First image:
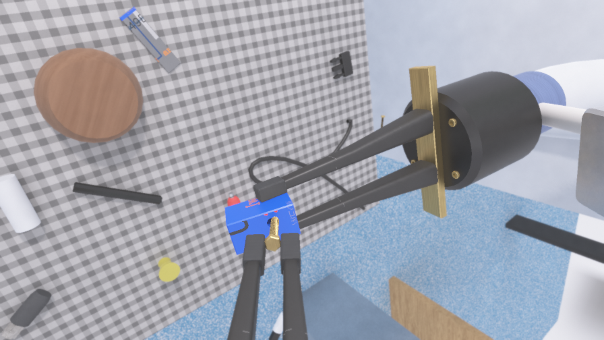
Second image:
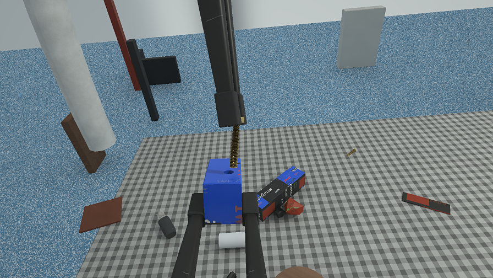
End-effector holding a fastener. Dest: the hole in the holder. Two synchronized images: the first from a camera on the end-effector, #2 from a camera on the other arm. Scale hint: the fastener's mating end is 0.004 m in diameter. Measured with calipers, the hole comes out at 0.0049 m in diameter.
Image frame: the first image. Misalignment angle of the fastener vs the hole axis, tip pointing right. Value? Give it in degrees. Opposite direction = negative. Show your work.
Tip at [275, 220]
20 mm back along its center line: [273, 239]
If it were straight, that would be at [282, 240]
The difference has a component of 8.6 px left
At about 2.39 px/mm, that's 8.6 / 2.39 = 3.6 mm
Its back end leans asin(3.6 / 20) = 10° that way, so its tip points right
Answer: 10
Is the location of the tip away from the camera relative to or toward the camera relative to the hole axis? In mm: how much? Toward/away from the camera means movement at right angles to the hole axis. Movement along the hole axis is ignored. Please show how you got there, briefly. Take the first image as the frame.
The first image: tip at [275, 220], hole at [271, 222]
The second image: tip at [233, 167], hole at [228, 172]
Let g be the gap along the axis, d the offset away from the first image's camera, and s the offset to the right in the first image
s ≈ 1.8 mm
In the first image it looks -0.5 mm out along the axis: 0.46 g + 0.89 d - 0.01 s = -0.5
In the second image it looks 2.2 mm out along the axis: 0.93 g - 0.01 d - 0.38 s = 2.2
Solving: g = 3.1 mm, d = -2.1 mm
Answer: toward, 2.1 mm
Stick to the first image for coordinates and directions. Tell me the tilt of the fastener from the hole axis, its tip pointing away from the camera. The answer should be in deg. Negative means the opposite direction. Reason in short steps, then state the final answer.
Tip at [275, 220]
20 mm back along its center line: [273, 239]
If it were straight, that would be at [282, 240]
The difference has a component of 4.3 px toward the camera
At about 2.07 px/mm, that's 4.3 / 2.07 = 2.1 mm
Its back end leans asin(2.1 / 20) = 6° that way, so its tip points away from the camera
Answer: 6
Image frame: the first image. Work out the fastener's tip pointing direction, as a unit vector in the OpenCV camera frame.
[-0.04, -0.26, 0.96]
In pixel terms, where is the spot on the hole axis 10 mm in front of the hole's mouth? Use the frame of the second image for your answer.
[228, 152]
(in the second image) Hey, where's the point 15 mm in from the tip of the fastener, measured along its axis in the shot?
[235, 136]
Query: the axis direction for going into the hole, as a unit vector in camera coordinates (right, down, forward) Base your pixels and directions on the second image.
[0.01, 0.96, 0.27]
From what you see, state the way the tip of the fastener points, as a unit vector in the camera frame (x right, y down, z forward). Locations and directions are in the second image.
[-0.07, 0.99, 0.08]
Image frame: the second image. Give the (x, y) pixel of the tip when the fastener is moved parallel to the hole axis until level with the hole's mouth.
[233, 173]
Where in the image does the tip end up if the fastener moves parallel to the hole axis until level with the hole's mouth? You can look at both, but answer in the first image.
[274, 217]
